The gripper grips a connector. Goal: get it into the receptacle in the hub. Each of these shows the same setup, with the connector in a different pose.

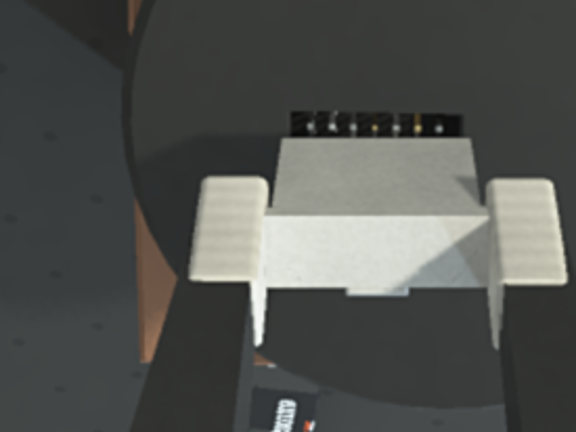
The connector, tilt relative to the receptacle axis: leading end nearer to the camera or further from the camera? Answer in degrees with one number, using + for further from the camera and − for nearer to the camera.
0
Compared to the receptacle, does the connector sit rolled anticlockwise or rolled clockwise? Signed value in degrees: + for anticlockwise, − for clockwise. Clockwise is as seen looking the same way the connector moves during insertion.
2
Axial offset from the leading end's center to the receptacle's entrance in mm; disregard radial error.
13.1 mm

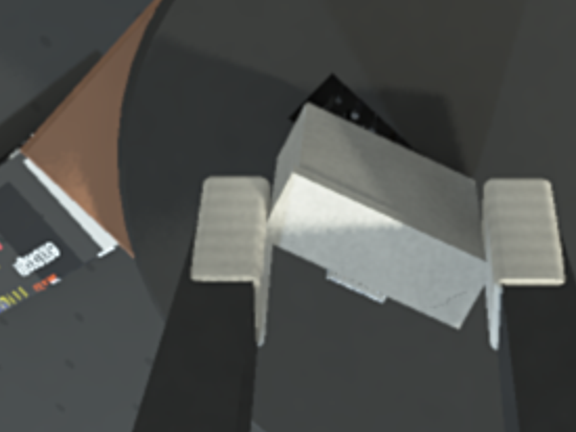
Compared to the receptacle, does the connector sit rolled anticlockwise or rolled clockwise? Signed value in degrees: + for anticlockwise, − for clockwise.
15
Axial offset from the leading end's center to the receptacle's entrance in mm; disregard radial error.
2.2 mm

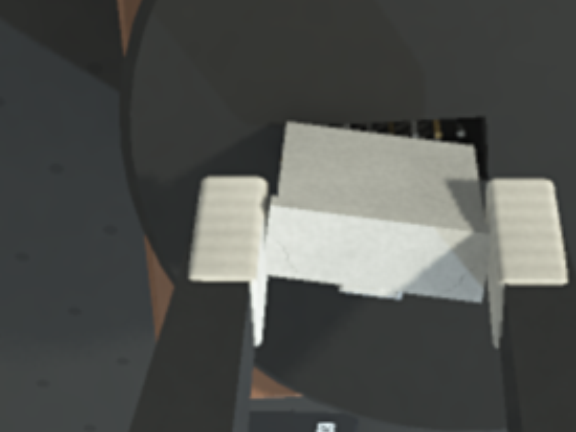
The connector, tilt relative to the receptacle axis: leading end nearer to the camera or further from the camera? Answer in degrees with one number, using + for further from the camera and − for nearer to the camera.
-3
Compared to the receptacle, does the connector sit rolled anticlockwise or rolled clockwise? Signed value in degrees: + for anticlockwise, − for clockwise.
-11
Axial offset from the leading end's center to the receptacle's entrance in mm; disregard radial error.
1.9 mm

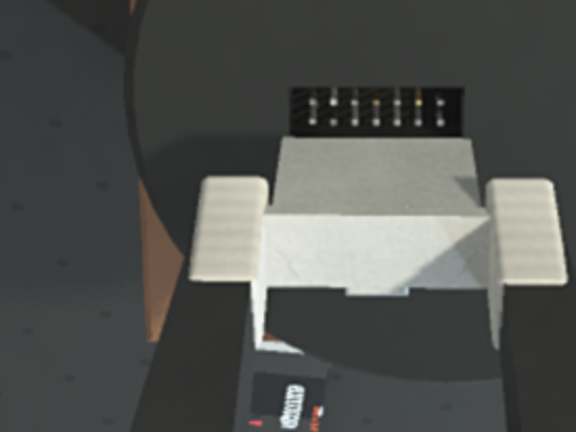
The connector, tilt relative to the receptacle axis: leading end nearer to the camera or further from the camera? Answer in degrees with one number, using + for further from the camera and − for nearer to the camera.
0
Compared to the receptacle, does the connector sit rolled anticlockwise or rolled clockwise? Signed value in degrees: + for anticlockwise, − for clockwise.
0
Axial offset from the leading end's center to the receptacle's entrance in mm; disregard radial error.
14.8 mm

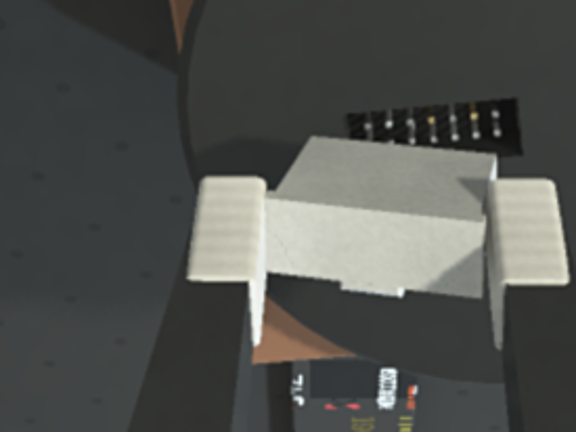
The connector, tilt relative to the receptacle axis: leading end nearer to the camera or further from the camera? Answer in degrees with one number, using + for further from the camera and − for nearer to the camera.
7
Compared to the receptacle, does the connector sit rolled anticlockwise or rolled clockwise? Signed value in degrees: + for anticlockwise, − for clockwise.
-7
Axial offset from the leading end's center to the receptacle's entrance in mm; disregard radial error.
14.8 mm

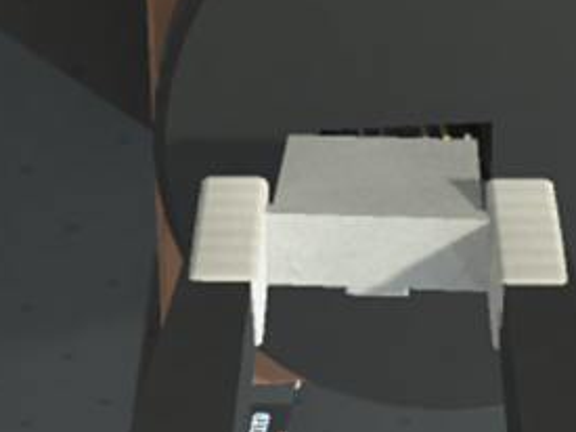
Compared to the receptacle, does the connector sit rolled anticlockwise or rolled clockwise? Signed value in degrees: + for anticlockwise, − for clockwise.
0
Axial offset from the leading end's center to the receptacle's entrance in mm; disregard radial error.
15.8 mm

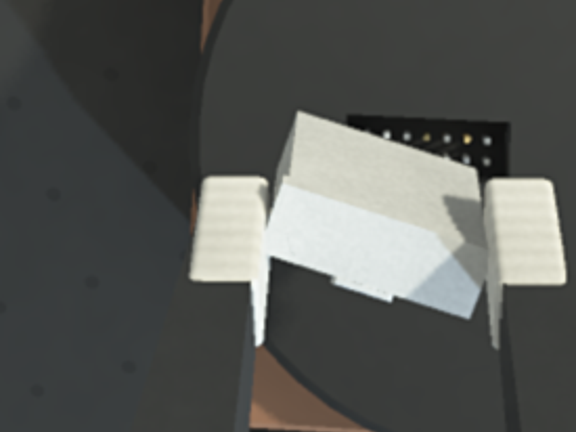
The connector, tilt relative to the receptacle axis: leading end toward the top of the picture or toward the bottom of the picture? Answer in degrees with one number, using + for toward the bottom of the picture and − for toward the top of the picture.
-21
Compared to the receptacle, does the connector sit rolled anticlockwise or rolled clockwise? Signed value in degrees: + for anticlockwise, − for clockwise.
-17
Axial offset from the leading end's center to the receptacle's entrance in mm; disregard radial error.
Unclear from nearly end-on: about 9 to 29 mm. A look from the side would help.

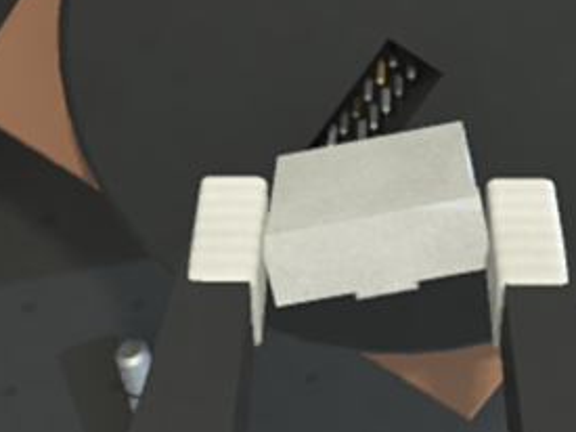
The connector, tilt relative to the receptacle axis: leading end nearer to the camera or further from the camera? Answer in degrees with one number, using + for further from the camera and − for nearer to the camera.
0
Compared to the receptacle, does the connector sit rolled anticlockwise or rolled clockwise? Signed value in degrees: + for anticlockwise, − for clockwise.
-43
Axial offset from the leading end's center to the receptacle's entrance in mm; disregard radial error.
9.5 mm
